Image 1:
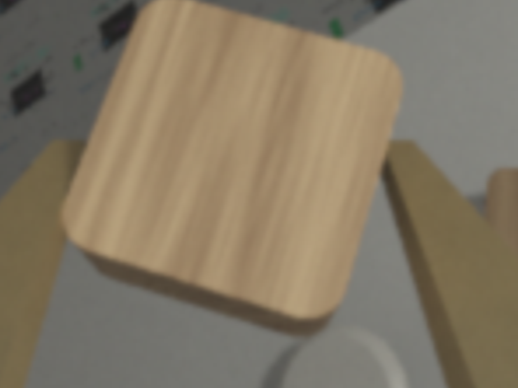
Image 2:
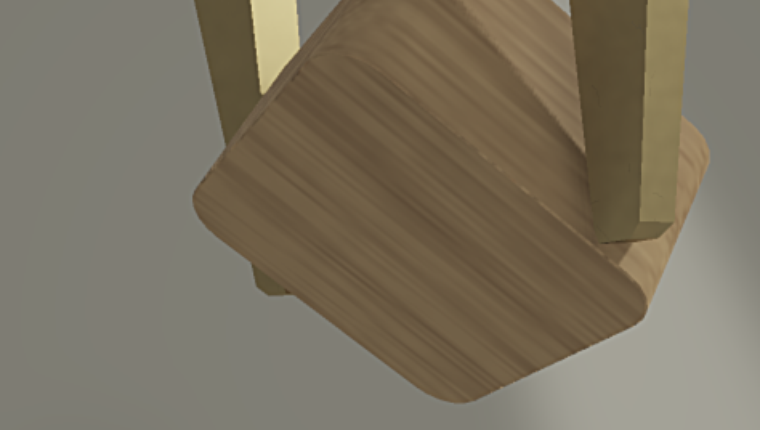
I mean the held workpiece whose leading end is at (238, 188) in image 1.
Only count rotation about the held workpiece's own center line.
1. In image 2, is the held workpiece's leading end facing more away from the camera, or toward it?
Toward
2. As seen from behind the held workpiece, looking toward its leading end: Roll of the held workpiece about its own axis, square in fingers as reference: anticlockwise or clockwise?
Clockwise
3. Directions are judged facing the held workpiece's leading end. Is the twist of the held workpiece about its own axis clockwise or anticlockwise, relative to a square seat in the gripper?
Anticlockwise
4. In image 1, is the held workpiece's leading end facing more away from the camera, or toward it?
Away
